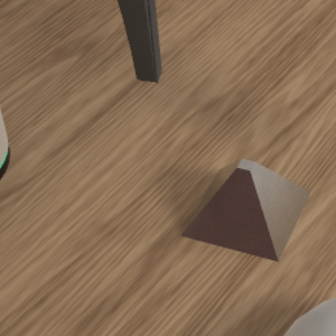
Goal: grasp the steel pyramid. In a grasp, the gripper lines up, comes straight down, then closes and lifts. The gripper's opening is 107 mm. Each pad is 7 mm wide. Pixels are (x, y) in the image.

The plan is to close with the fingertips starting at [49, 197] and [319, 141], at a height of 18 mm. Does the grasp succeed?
No
